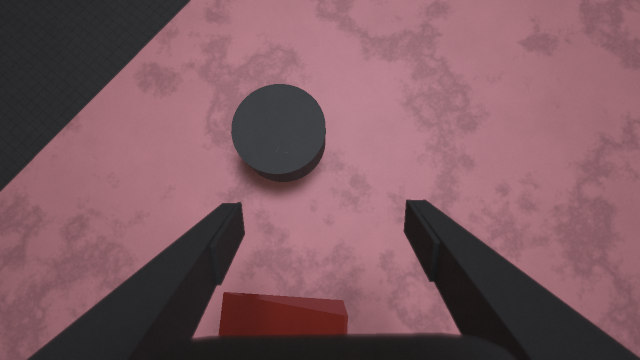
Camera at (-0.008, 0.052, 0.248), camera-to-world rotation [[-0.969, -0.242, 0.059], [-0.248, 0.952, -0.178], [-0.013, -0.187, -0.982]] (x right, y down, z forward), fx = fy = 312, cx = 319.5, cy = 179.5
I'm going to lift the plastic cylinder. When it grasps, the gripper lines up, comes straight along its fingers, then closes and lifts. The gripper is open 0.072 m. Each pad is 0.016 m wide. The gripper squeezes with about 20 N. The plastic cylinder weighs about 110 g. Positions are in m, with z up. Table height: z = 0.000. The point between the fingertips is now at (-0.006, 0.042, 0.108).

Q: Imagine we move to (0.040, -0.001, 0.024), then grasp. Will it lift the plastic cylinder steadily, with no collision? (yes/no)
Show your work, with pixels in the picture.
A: Open fingertips: (230, 154) and (326, 152)
Their height above the table: 0.024 m
Way in: clear.
The fingers overlap it by 0.013 m from their tips.
Width at the pads: 0.064 m
Once gripped, the pads press on it about 20° from head-on.
Weight: about 110 g
Center of mass: (281, 134)
The pads can hold that.
Answer: yes
